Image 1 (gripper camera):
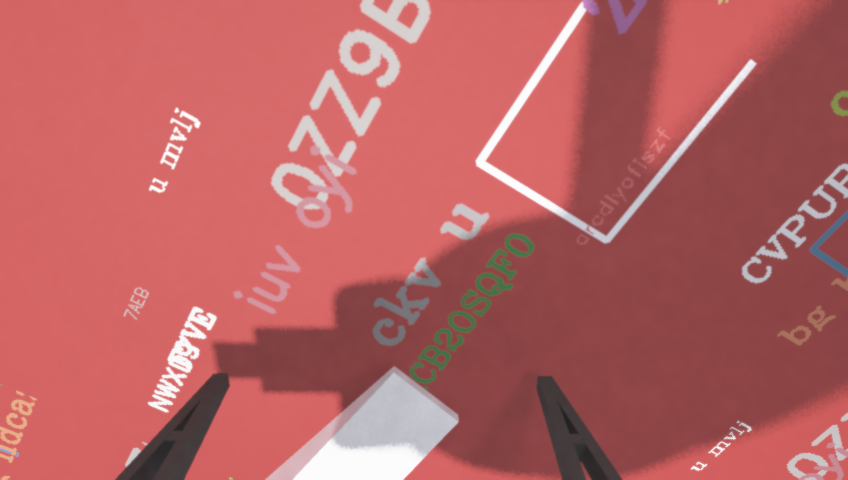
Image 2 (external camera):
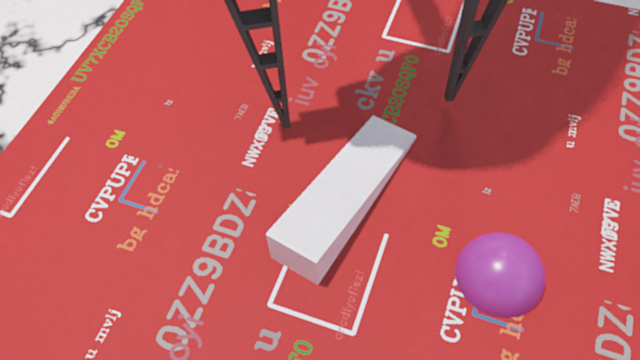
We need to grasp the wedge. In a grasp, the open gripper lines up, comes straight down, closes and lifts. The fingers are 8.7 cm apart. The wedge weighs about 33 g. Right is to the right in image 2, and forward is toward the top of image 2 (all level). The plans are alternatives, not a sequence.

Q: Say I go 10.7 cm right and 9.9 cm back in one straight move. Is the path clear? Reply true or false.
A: false

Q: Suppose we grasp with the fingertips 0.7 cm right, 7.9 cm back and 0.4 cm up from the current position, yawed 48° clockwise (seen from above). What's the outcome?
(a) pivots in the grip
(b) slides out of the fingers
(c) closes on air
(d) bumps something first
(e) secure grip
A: d

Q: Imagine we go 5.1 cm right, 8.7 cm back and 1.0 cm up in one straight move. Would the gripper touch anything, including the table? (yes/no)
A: yes
